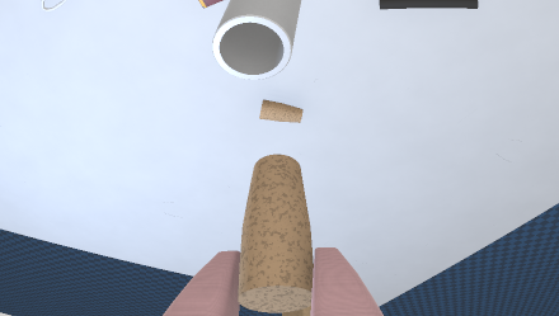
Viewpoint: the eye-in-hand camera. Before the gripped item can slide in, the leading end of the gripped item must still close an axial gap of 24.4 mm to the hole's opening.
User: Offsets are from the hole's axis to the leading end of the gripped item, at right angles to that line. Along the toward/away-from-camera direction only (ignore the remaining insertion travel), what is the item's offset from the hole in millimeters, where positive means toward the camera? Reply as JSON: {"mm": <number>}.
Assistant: {"mm": -25.8}
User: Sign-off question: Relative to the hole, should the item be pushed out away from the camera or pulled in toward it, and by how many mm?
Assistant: In toward the camera, 25.8 mm
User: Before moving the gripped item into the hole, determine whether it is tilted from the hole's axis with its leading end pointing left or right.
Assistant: Left
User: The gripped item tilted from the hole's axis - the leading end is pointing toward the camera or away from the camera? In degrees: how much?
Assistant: Toward, 0.2 deg
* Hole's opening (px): (251, 49)
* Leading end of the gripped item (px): (277, 169)
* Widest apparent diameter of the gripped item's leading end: 47 px
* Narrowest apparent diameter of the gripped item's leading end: 29 px
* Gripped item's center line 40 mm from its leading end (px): (277, 289)
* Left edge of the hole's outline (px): (219, 45)
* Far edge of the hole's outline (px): (247, 74)
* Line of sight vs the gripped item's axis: 51.9 deg
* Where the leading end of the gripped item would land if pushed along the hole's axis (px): (284, 115)
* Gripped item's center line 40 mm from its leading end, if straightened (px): (266, 288)
